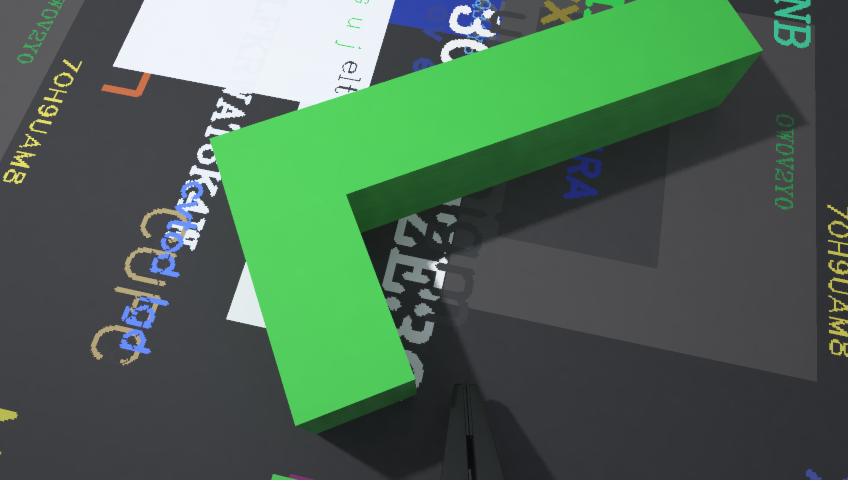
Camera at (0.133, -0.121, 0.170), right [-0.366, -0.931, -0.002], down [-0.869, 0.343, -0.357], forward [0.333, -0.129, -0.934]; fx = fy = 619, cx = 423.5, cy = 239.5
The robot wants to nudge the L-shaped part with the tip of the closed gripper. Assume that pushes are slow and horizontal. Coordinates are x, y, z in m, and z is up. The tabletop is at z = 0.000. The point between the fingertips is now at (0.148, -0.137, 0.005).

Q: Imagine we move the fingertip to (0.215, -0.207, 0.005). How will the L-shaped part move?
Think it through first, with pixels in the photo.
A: The push goes from (464, 397) to (588, 106).
In the photo, it goes mostly up.
The center of mass is at (453, 164). Projected to the push's height, it's at (452, 178).
The push's line passes right of the center of mass.
Pushing up, right of the center of mass, turns it counterclockwise.
Answer: It slides, and turns counterclockwise by about 10° (seen from above).
